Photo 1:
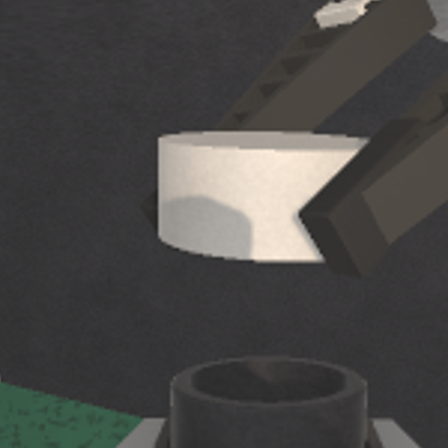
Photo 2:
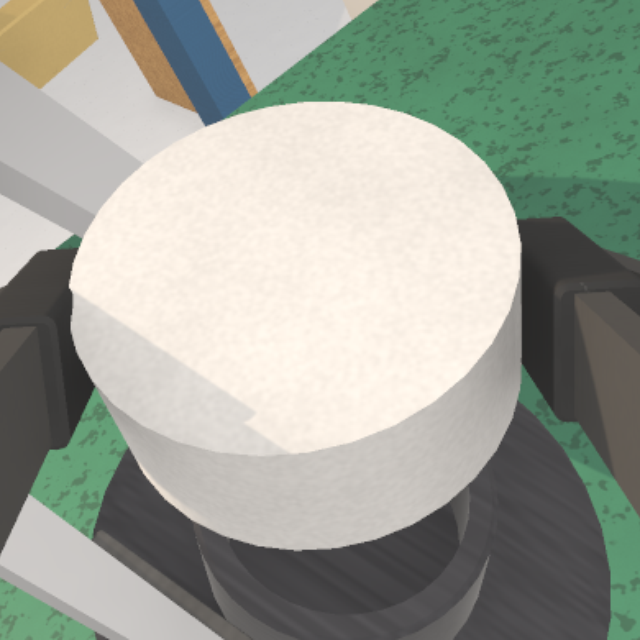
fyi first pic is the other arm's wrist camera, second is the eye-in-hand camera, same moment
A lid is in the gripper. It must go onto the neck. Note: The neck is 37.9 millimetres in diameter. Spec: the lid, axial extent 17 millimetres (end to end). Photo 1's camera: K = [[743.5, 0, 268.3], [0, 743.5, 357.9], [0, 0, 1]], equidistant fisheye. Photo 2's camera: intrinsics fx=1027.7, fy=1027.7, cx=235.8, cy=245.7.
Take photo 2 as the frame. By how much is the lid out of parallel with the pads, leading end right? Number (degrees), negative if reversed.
7

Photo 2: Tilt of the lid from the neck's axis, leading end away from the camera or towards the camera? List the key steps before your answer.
If it were straight, the lid would be seen about 32° from end-on
It's seen about 36° from end-on
Its back end leans 36 - 32 = 4° away from the camera, so its leading end points towards the camera
Answer: Towards

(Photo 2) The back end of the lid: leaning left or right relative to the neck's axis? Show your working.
Leading end at (314, 361)
10 mm back along its center line: (298, 302)
If it were straight, that would be at (311, 306)
The difference has a component of 12.8 px left
At about 10.41 px/mm, that's 12.8 / 10.41 = 1.2 mm
Its back end leans asin(1.2 / 10) = 7° that way, so its leading end points right
Answer: Left

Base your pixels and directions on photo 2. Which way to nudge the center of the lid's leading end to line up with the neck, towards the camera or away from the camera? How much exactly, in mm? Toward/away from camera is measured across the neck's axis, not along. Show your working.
Photo 2: leading end at (314, 361), neck at (342, 488)
Photo 1: leading end at (272, 234), neck at (268, 378)
Let g be the gap along the axis, d the offset away from photo 2's camera, and s the offset to the right in photo 2
s ≈ -2.7 mm
In photo 2 it looks 12.7 mm out along the axis: 0.42 g + 0.91 d + 0.02 s = 12.7
In photo 1 it looks 26.1 mm out along the axis: 0.96 g - 0.15 d + 0.21 s = 26.1
Solving: g = 28.0 mm, d = 1.1 mm
Answer: Towards, 1.1 mm
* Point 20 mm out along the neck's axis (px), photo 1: (269, 275)
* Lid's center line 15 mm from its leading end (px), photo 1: (275, 152)
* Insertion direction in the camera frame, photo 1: [-0.01, 0.97, 0.24]
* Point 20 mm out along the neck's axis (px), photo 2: (340, 408)
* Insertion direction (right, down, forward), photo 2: [0.09, 0.62, 0.78]
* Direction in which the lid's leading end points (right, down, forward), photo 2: [0.21, 0.65, 0.73]
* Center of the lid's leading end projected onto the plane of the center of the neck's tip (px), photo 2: (320, 479)
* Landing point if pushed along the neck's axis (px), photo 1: (271, 382)

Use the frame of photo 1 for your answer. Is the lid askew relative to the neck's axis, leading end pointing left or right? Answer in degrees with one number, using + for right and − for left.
-1

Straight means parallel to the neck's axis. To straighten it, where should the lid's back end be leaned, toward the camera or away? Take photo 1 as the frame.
It should be leaned away from the camera.
